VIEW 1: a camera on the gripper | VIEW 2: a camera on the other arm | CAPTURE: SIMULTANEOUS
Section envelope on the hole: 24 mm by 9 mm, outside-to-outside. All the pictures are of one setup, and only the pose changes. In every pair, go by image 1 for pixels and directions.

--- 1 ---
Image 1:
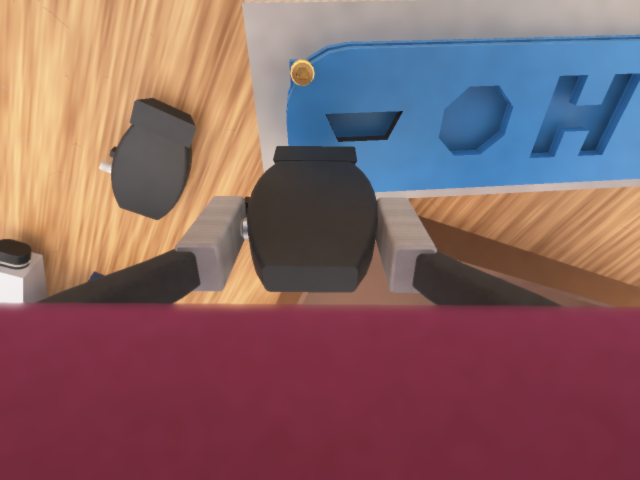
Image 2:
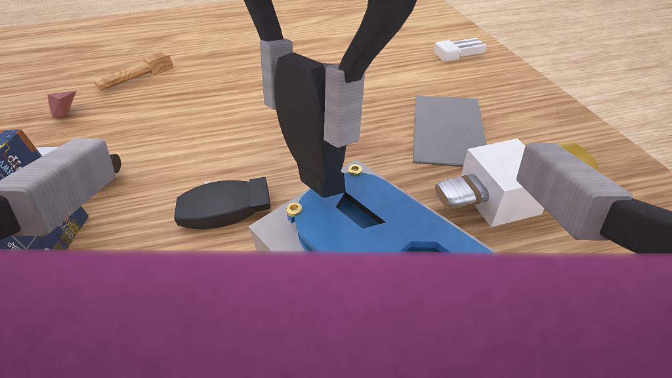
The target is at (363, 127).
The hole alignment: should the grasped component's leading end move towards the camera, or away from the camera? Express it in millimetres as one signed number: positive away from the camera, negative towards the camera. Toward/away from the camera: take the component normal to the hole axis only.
-1
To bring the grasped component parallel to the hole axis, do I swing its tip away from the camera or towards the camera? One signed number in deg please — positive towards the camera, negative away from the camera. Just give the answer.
2
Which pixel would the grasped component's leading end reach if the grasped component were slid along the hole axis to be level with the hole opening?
(314, 147)

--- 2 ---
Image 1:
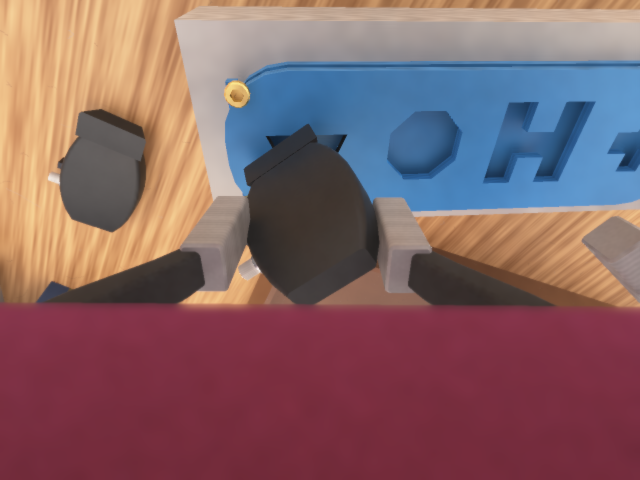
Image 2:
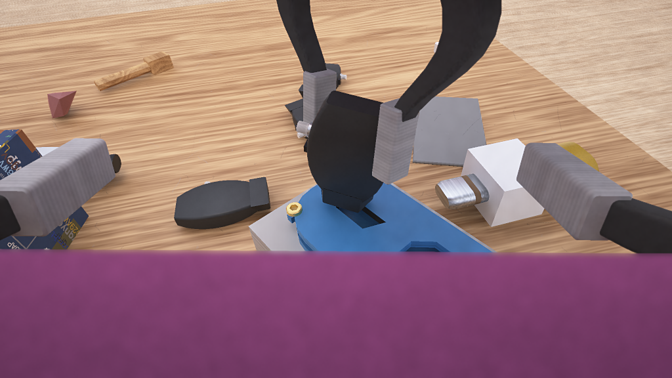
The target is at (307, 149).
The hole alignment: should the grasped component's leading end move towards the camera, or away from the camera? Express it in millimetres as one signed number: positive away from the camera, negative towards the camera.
-1
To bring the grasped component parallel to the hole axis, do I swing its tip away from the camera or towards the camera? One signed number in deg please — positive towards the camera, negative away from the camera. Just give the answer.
-2
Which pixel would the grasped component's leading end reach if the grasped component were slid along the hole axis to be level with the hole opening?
(283, 152)

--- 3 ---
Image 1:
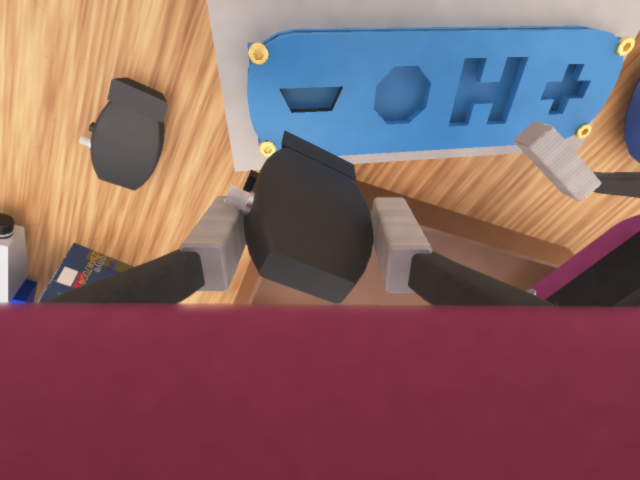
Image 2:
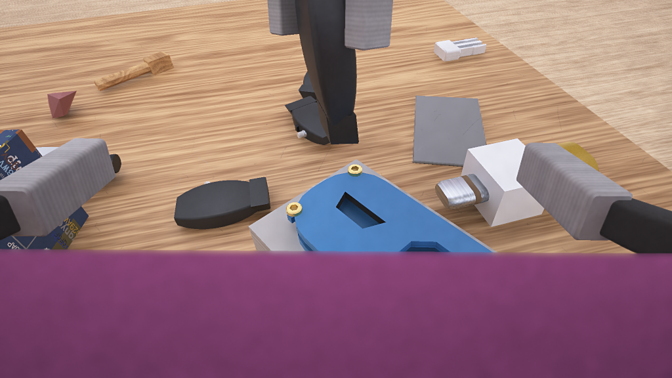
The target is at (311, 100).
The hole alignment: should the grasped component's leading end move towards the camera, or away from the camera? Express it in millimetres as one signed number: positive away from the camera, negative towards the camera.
-3
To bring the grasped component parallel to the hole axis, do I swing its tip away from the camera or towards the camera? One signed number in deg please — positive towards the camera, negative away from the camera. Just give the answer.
4
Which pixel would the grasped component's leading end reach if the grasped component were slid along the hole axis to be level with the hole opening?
(299, 111)

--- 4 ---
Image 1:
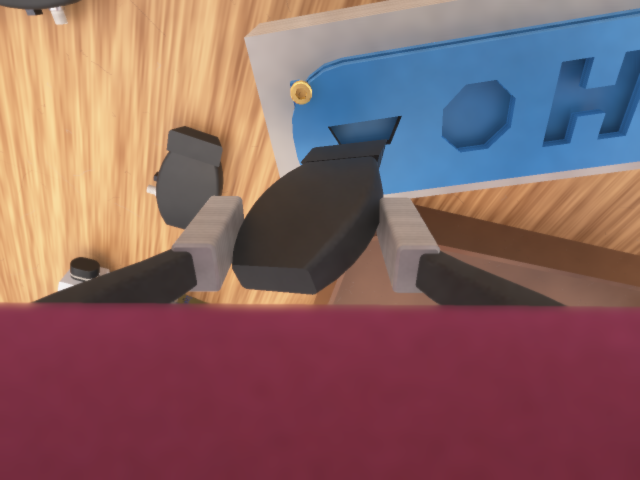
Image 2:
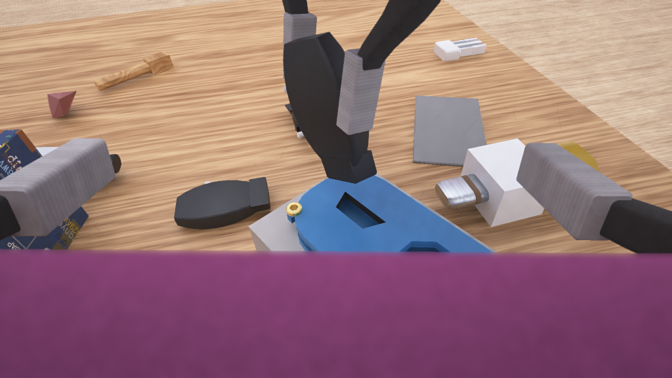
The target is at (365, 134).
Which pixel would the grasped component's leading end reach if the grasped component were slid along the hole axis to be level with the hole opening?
(349, 135)

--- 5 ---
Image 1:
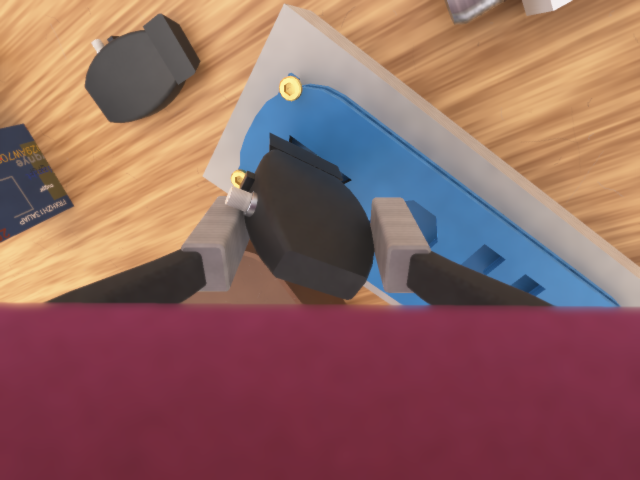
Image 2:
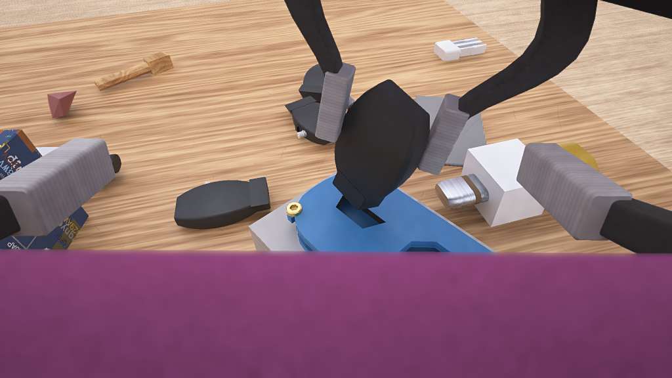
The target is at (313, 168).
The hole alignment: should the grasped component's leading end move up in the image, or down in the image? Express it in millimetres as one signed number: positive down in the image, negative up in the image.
4
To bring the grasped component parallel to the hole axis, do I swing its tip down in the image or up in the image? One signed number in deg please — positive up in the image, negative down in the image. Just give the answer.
-7
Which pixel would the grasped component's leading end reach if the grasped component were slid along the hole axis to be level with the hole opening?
(303, 154)
